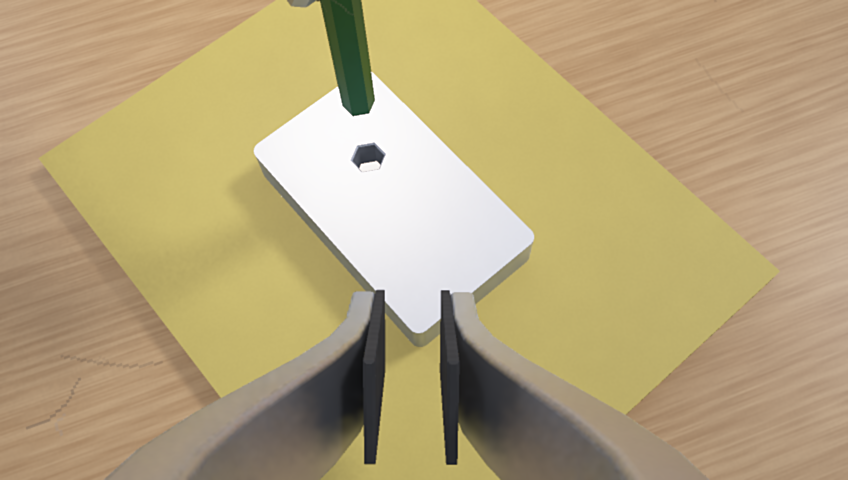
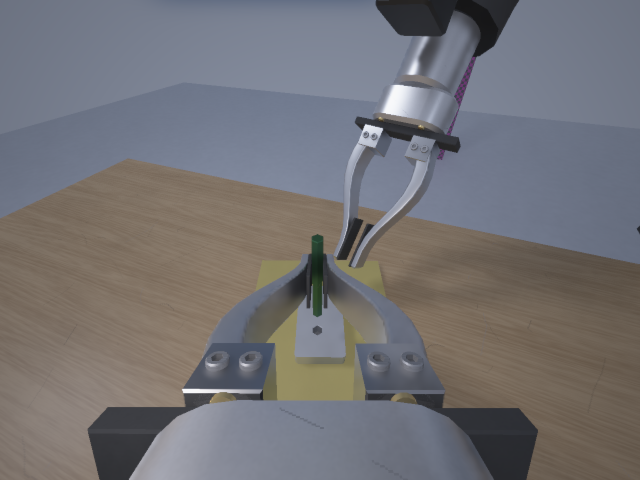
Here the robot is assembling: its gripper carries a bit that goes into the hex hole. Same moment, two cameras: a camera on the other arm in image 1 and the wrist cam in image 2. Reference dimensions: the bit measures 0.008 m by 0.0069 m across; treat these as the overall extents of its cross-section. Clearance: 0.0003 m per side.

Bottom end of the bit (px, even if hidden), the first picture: (358, 104)
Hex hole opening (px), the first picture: (368, 157)
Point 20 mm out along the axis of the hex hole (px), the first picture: (360, 115)
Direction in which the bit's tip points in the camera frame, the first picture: [0.03, 0.40, 0.92]
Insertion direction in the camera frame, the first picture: [0.03, 0.40, 0.92]
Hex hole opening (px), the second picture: (317, 329)
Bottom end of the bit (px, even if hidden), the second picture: (317, 313)
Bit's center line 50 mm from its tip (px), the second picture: (317, 268)
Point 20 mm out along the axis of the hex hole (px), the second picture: (317, 316)
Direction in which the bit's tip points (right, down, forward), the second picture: [-0.01, 0.75, 0.67]
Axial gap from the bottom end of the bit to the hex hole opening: 25.0 mm
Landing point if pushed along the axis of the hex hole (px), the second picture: (317, 329)
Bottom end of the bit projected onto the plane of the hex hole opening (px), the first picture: (368, 157)
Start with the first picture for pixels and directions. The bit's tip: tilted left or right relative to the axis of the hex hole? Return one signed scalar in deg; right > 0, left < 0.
0
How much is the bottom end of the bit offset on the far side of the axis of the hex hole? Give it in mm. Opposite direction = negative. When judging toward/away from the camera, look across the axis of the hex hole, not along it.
0.0
